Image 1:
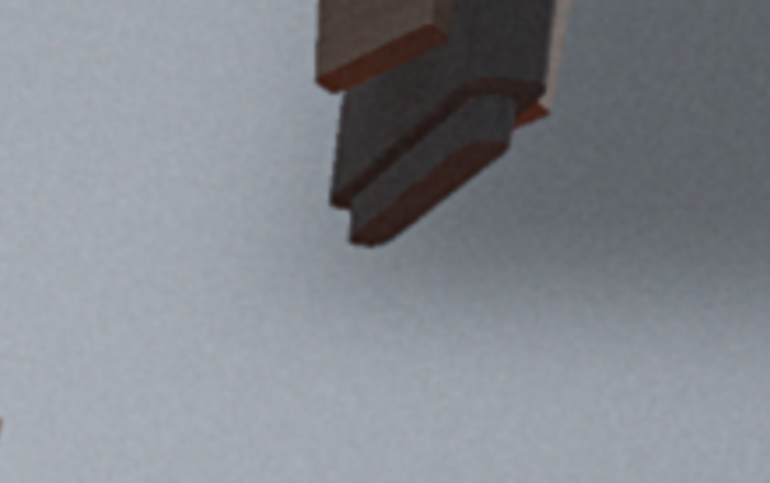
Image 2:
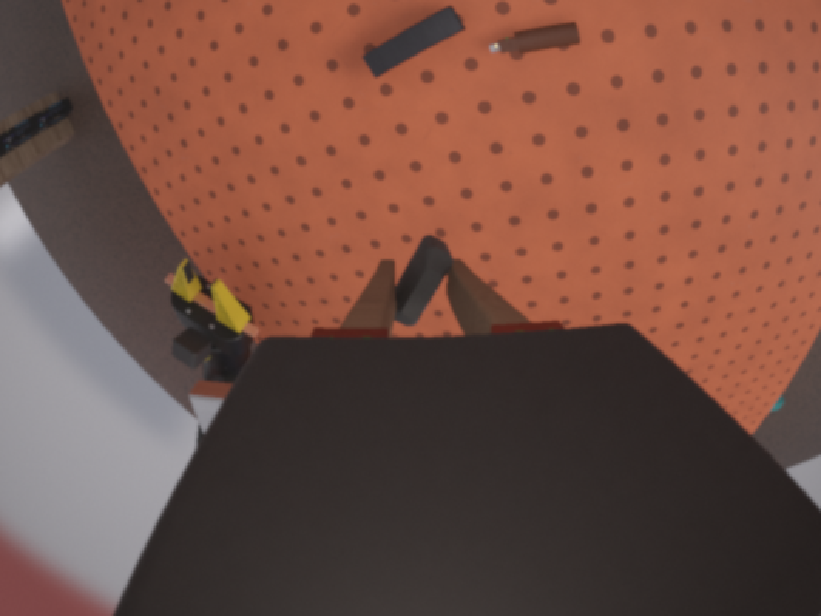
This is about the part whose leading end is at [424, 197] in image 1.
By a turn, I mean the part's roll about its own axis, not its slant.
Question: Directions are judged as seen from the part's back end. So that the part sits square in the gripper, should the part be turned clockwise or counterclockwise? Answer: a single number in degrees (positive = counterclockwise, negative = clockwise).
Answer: 28
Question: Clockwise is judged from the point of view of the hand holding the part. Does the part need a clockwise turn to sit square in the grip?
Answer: No
